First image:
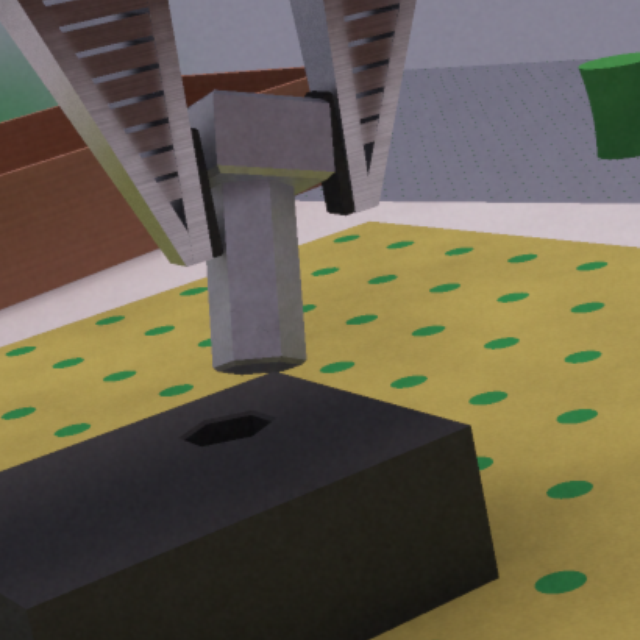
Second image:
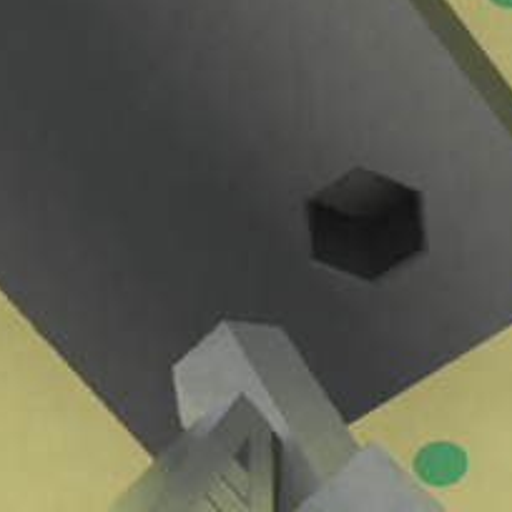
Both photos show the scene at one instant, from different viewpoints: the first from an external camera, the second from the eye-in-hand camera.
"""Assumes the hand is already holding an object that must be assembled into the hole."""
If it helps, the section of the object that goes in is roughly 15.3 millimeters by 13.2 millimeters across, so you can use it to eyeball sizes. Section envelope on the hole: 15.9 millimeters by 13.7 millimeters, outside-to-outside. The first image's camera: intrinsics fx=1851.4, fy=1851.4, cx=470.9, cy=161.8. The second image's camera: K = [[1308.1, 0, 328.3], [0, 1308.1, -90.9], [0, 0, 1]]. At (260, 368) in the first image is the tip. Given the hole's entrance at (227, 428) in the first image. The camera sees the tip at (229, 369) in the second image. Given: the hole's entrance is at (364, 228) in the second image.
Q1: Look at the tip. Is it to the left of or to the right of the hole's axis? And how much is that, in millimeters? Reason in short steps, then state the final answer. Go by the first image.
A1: Tip at (260, 368), hole at (227, 428)
Gap along the axis ≈ 13.9 mm
Pushed straight in, it lands at (276, 449)
Its miss has a component of 43.7 px to the right
Scale that way ≈ 6.01 px/mm
Offset = 43.7 / 6.01 = 7.3 mm
Answer: Right, 7.3 mm
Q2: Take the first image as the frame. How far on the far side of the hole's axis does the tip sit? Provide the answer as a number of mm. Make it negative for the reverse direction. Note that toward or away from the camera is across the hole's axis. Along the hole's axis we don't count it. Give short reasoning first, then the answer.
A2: The first image: tip at (260, 368), hole at (227, 428)
The second image: tip at (229, 369), hole at (364, 228)
Let g be the gap along the axis, d the offset away from the first image's camera, and s the offset to the right in the first image
s ≈ 7.3 mm
In the first image it looks 8.2 mm out along the axis: 0.96 g + 0.29 d = 8.2
In the second image it looks -16.6 mm across the axis (right is positive): 0.99 d + 0.1 s = -16.6
Solving: g = 13.8 mm, d = -17.5 mm
Answer: -17.5
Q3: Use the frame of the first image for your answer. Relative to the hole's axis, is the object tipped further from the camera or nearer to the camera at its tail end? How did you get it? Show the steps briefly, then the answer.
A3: If it were straight, the object would be seen about 75° from end-on
It's seen about 98° from end-on
Its tail end leans 98 - 75 = 23° further from the camera, so its tip points nearer to the camera
Answer: Further
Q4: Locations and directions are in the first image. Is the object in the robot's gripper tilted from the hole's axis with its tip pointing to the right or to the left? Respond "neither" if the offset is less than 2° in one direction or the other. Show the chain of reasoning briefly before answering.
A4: Tip at (260, 368)
30 mm back along its center line: (248, 189)
If it were straight, that would be at (223, 190)
The difference has a component of 25.7 px to the right
At about 6.18 px/mm, that's 25.7 / 6.18 = 4.2 mm
Its tail end leans asin(4.2 / 30) = 8° that way, so its tip points to the left
Answer: Left
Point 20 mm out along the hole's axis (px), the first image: (204, 317)
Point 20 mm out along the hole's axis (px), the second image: (370, 323)
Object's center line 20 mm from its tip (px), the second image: (298, 491)
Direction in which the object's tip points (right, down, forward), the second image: [-0.42, -0.32, 0.85]
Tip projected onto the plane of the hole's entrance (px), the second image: (236, 300)
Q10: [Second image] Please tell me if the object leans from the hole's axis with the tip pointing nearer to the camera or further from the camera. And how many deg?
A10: Nearer, 4°
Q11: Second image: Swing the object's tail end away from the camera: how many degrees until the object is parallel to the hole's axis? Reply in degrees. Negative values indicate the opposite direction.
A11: -4
